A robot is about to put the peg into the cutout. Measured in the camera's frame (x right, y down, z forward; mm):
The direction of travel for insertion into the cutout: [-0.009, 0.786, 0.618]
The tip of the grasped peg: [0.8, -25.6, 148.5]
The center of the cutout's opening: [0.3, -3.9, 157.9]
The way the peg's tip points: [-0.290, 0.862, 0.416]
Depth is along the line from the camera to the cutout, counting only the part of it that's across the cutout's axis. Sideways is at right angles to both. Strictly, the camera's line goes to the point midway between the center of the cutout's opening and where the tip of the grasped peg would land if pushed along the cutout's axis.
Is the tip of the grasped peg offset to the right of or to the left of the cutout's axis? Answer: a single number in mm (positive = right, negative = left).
0.2

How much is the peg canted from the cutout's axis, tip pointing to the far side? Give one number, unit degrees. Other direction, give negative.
-13

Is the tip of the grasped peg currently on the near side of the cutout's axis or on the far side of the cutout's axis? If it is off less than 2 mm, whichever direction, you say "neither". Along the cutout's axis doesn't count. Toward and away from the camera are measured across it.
far side

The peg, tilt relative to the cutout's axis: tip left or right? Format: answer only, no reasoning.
left
